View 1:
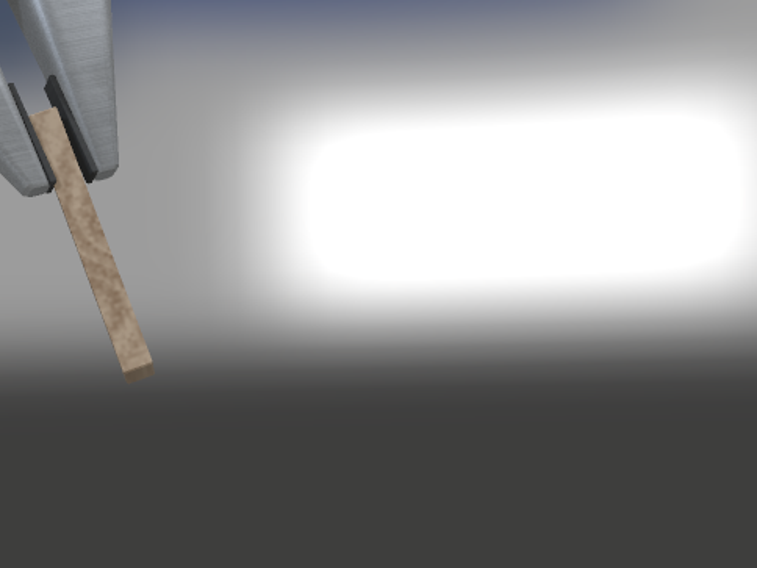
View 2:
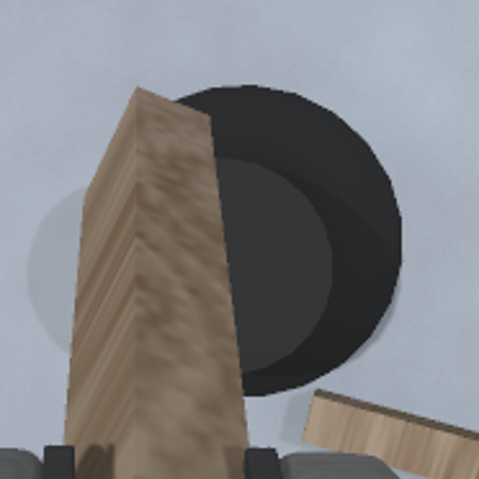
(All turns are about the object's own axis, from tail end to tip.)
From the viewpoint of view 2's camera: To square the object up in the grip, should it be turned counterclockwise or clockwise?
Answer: Counterclockwise
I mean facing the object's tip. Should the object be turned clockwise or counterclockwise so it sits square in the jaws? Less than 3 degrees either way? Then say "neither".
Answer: Clockwise
